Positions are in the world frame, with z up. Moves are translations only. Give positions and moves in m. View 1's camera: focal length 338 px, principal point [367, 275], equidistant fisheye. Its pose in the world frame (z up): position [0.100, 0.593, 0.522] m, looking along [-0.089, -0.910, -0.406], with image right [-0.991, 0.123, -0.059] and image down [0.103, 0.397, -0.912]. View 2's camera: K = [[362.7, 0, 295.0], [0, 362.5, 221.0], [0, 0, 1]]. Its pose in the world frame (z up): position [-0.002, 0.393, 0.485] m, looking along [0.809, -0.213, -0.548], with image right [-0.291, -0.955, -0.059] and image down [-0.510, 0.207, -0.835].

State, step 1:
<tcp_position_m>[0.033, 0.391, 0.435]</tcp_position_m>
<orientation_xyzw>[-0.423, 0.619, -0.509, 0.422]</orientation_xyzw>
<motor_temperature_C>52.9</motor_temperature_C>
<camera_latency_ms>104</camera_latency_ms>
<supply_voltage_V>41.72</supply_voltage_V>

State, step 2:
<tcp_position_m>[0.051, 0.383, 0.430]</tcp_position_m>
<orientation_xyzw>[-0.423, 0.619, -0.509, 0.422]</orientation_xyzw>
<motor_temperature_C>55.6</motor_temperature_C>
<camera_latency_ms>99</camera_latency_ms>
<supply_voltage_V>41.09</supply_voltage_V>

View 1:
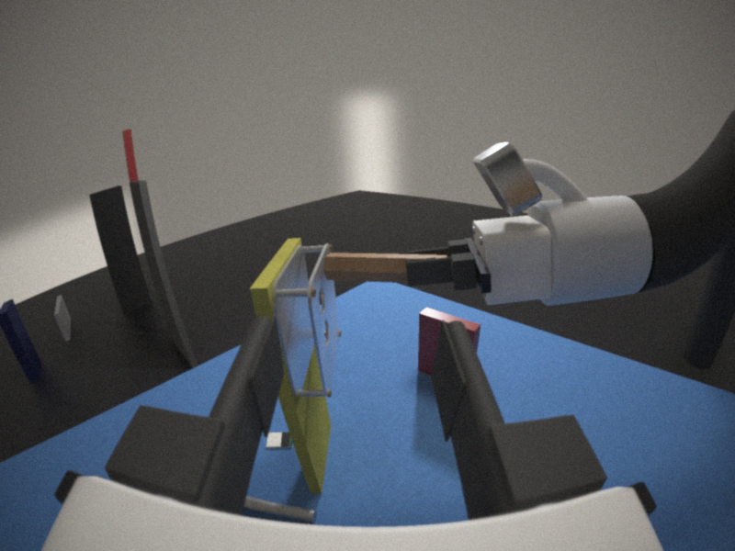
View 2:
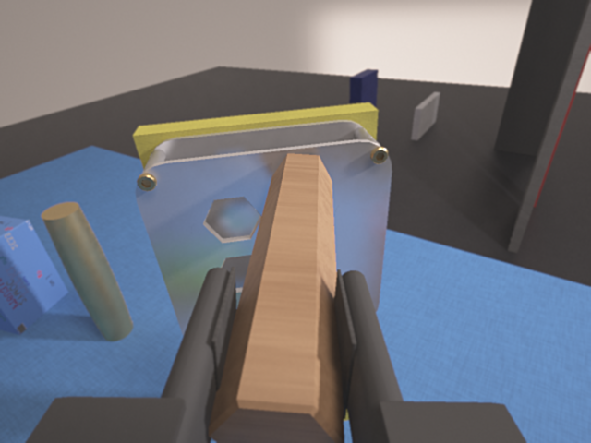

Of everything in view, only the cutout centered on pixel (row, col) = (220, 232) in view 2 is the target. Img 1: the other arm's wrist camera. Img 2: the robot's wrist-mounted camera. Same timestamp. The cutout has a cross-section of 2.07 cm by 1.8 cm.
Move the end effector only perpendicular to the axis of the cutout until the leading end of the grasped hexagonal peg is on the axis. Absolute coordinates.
[0.055, 0.409, 0.415]
